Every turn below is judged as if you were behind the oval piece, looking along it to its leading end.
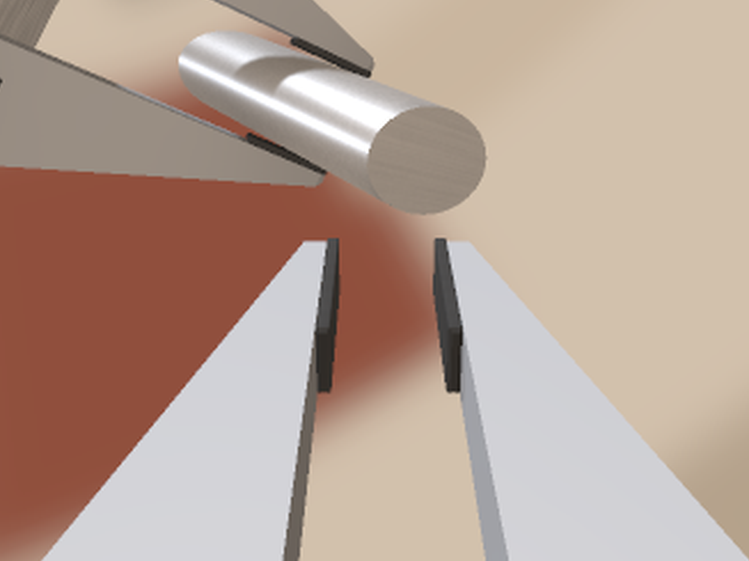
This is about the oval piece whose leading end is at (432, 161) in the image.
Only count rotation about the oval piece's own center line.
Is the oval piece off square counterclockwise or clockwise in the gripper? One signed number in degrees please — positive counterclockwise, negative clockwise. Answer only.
-5

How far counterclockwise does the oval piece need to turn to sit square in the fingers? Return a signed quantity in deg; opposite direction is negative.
+5
